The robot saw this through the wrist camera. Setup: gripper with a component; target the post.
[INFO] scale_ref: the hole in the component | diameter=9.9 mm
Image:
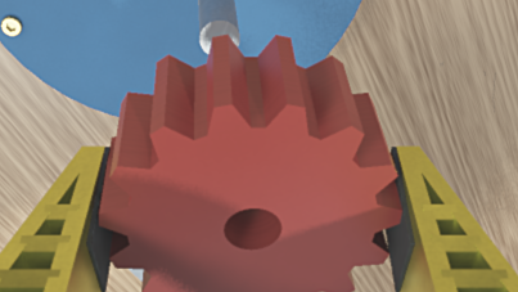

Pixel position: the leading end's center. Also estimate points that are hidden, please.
(246, 153)
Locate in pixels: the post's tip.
(219, 39)
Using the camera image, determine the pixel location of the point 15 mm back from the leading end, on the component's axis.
(251, 206)
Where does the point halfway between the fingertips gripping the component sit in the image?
(250, 173)
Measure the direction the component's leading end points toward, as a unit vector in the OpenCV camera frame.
[-0.05, -0.67, 0.74]
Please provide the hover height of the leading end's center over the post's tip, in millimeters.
44.5 mm
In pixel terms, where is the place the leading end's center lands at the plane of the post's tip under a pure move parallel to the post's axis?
(233, 47)
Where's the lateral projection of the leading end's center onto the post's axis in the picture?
(229, 145)
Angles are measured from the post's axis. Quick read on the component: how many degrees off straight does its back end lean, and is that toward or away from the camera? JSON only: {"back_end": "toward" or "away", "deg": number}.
{"back_end": "away", "deg": 2}
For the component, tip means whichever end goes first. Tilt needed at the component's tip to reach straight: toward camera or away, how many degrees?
Away, 2°
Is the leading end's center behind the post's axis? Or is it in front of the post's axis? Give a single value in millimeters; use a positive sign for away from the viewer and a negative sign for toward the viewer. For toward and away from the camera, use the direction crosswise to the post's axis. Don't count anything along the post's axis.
2.4
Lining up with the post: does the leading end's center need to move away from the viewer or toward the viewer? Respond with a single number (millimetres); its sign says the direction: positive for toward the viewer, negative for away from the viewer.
2.4
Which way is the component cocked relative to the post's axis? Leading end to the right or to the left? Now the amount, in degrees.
Right, 1°
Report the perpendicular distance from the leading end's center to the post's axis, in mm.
3.9 mm
